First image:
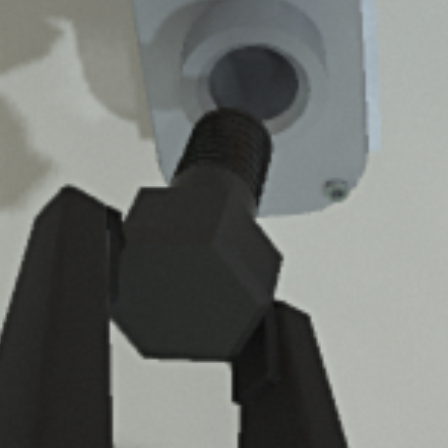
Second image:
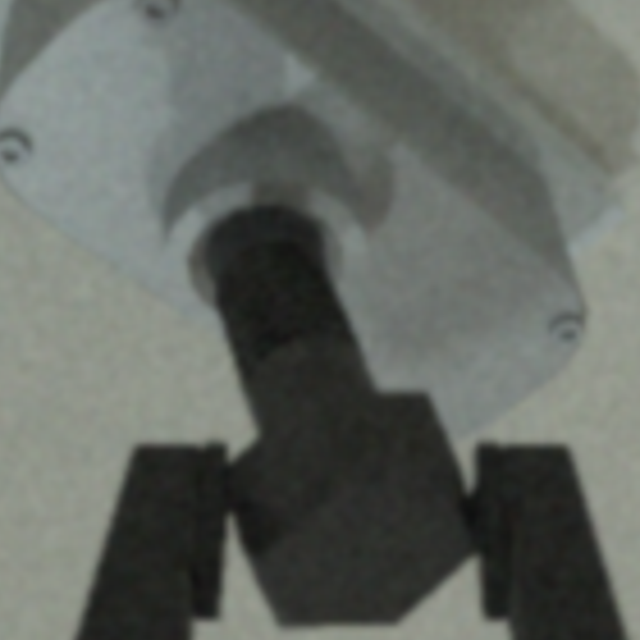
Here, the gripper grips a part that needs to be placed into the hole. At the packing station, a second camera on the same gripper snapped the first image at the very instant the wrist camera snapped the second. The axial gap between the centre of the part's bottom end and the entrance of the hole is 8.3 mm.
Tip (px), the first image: (232, 143)
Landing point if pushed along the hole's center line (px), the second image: (266, 232)
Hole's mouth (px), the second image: (266, 264)
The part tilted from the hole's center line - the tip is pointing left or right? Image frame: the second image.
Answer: Left
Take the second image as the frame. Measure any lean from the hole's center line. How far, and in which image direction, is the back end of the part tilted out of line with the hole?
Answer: 10° to the right
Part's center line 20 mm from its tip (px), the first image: (205, 221)
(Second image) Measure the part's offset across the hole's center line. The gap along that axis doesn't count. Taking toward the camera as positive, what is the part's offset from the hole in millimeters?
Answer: 4 mm
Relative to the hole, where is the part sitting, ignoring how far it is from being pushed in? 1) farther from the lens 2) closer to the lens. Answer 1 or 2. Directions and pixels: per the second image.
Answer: 2
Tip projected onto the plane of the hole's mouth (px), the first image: (233, 109)
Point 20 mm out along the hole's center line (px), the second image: (275, 394)
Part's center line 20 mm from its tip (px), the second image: (319, 417)
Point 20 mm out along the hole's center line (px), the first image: (251, 176)
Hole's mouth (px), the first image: (253, 91)
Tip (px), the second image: (270, 282)
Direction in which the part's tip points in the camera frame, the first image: [0.21, -0.43, 0.88]
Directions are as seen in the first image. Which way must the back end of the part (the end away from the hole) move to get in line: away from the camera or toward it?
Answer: Away from the camera
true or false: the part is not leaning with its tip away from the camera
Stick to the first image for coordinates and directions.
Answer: false
